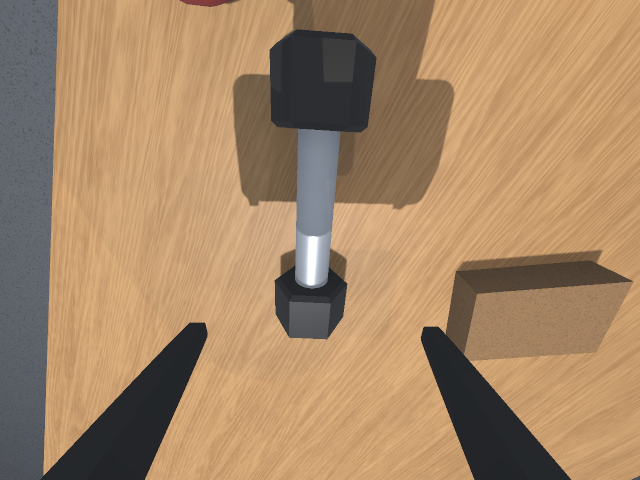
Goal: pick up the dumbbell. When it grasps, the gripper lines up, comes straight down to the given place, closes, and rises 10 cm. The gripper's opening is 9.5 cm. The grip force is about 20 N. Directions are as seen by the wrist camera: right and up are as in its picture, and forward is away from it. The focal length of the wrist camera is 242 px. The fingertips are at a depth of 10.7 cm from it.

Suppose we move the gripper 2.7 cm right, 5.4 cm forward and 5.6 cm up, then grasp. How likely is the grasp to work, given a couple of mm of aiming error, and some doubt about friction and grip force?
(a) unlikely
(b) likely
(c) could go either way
b

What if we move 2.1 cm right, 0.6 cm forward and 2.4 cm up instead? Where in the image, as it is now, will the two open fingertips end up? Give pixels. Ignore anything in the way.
(258, 272) and (462, 276)

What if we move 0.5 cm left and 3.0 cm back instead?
(145, 363) and (446, 368)

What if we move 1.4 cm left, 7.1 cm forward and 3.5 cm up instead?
(232, 244) and (362, 247)
